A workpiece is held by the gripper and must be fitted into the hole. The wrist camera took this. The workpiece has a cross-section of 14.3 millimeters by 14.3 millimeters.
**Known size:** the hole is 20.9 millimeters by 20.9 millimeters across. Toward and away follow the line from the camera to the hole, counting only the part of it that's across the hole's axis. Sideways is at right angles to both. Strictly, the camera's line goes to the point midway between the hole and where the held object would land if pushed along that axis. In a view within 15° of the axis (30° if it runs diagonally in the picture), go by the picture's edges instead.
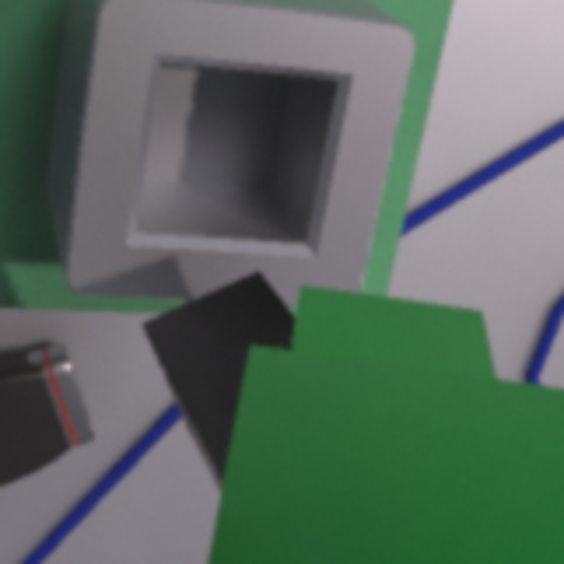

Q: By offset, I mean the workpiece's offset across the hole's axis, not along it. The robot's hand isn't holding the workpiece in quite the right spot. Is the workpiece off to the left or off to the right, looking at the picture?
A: It's off to the left.
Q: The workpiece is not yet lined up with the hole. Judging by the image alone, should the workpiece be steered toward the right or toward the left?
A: Toward the right
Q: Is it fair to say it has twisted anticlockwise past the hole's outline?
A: Yes
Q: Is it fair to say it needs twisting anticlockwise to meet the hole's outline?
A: No
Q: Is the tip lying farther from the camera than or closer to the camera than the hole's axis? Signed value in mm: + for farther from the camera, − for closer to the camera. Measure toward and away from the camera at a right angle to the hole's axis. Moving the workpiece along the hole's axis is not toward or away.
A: 14.9
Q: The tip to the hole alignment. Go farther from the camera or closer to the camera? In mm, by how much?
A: closer, 14.9 mm
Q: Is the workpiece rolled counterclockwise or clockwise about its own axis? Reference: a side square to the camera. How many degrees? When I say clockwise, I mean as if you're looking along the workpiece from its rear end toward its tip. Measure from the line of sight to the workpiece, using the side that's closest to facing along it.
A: clockwise, 8.3°
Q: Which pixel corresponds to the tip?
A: (221, 348)
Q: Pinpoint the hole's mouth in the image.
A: (238, 159)
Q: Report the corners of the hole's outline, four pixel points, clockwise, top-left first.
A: (162, 64), (341, 83), (308, 248), (137, 236)
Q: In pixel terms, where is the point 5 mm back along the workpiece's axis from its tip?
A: (232, 367)
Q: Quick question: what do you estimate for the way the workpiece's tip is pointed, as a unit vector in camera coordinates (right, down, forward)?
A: [-0.35, -0.55, 0.76]
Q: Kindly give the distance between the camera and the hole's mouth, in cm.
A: 15.3 cm
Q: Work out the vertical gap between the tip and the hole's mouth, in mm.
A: 11.8 mm
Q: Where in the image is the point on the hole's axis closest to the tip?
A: (260, 193)
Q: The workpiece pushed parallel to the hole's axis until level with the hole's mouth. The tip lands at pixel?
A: (202, 305)
